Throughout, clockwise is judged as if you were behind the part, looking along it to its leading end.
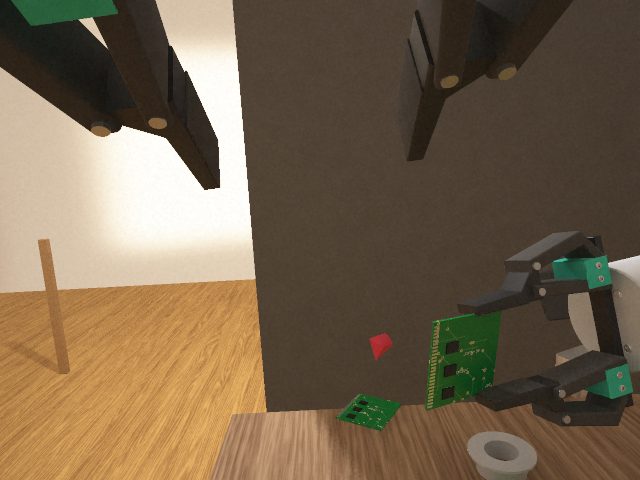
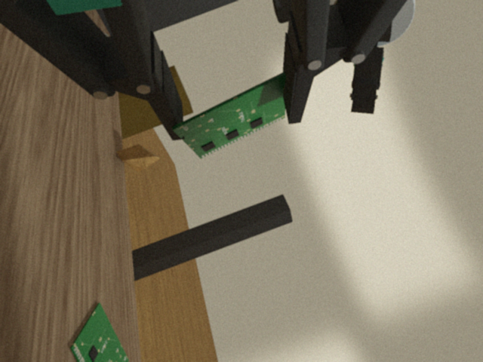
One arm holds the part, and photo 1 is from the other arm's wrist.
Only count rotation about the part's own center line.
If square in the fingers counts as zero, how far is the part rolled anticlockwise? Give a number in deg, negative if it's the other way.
17

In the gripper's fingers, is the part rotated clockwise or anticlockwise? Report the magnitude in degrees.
17° anticlockwise
